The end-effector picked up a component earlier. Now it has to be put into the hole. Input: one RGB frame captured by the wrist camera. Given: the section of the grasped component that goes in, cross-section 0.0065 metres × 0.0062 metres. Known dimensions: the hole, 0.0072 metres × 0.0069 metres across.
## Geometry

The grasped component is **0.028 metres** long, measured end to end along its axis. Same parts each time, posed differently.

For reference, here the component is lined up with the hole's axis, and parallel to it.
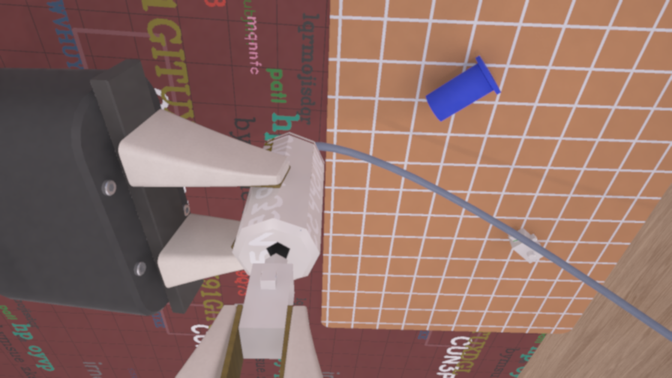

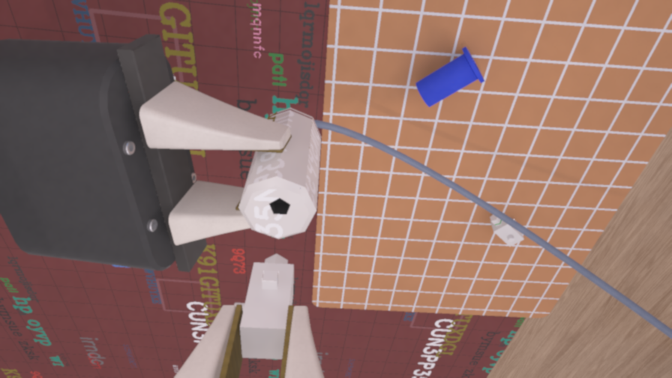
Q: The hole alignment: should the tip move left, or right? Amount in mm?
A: 2 mm left
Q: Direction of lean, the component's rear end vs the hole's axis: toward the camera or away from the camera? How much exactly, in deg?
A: 0.0°
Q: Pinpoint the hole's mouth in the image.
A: [279, 207]
